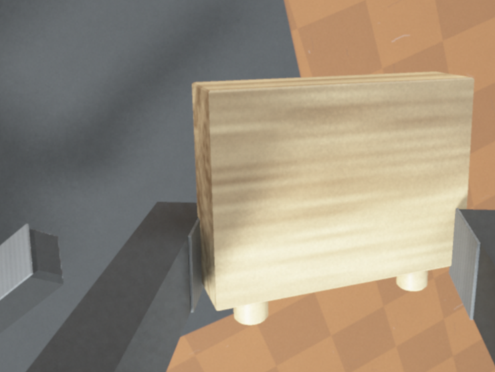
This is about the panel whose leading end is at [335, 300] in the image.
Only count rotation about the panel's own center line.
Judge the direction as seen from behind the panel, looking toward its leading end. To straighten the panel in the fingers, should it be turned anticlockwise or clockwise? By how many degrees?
clockwise, 23.4°

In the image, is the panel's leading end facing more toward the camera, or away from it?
away
